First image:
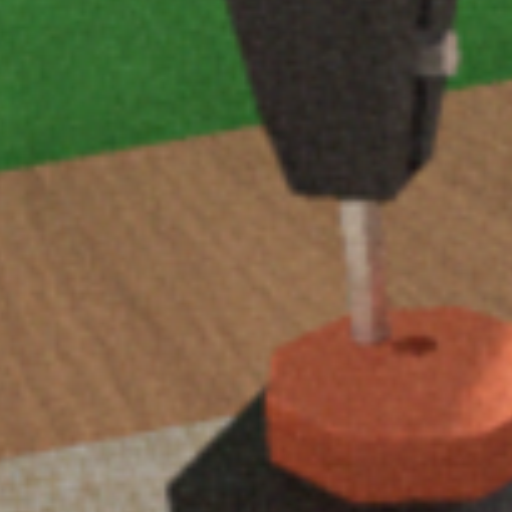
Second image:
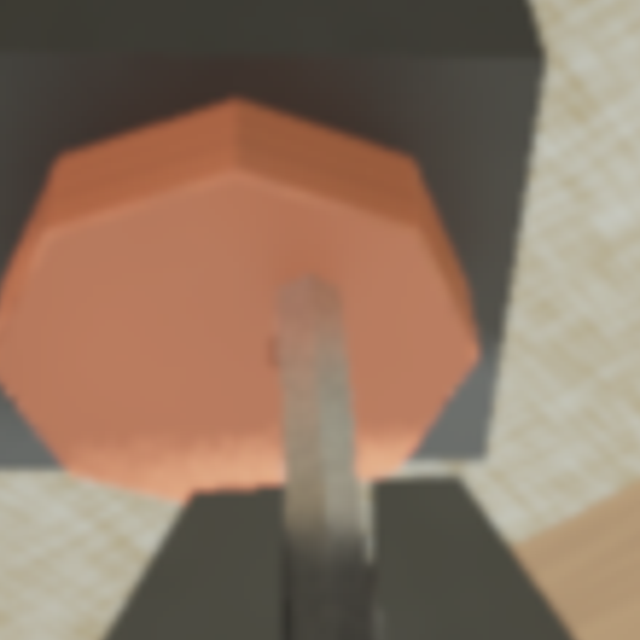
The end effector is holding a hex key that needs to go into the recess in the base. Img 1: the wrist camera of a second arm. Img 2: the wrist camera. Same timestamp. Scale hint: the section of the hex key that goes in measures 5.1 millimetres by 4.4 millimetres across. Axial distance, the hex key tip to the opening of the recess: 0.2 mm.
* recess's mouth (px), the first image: [414, 345]
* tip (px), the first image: [371, 338]
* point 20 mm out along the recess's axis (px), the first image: [407, 187]
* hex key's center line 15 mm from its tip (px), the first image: [361, 220]
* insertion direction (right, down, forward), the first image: [0.10, 0.92, 0.37]
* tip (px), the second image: [307, 298]
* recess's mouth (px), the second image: [306, 350]
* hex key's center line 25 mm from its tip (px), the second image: [329, 614]
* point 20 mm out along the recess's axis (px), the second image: [312, 598]
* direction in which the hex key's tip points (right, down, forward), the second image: [-0.11, -0.54, 0.84]
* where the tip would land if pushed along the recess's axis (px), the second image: [307, 295]
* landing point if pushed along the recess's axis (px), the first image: [371, 339]

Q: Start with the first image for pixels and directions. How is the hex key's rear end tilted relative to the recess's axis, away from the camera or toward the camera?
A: away

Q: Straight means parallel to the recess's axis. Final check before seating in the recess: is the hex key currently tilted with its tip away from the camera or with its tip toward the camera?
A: It is tilted with its tip 2.3° toward the camera.

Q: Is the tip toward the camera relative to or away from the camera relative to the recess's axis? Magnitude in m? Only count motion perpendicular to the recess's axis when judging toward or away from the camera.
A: away, 0.002 m

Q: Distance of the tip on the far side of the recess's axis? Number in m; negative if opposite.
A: +0.002

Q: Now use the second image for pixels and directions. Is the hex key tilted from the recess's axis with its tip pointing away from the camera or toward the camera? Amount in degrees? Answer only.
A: away, 1.9°

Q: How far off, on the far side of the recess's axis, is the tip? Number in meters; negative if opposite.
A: -0.006
